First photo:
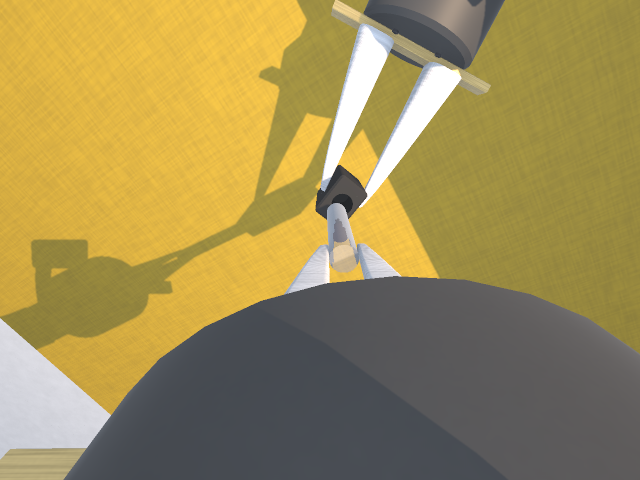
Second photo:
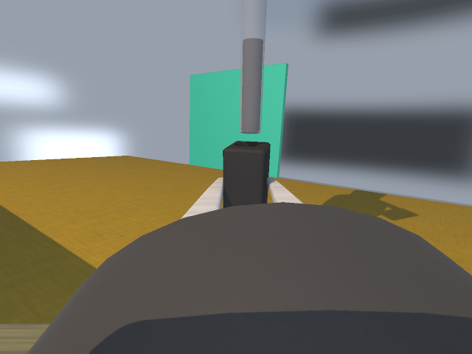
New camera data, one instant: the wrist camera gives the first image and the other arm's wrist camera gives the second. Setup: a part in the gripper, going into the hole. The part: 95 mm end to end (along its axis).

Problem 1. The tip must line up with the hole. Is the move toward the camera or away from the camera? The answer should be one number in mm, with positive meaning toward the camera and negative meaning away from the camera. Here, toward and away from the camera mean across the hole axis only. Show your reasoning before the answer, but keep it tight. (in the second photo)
The second photo: tip at [250, 132], hole at [246, 144]
The first photo: tip at [336, 212], hole at [342, 204]
Let g be the gap along the axis, d the offset away from the second photo's camera, and s the offset to the right in the second photo
s ≈ 2.0 mm
In the second photo it looks 8.0 mm out along the axis: 0.99 g + 0.16 d = 8.0
In the first photo it looks 4.6 mm out along the axis: 0.22 g + 0.74 d - 0.64 s = 4.6
Solving: g = 7.1 mm, d = 5.8 mm
=> 5.8
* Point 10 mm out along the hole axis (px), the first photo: [342, 207]
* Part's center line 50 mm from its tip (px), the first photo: [339, 231]
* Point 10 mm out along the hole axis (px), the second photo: [247, 129]
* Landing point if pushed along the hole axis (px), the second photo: [249, 143]
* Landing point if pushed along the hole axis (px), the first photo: [336, 209]
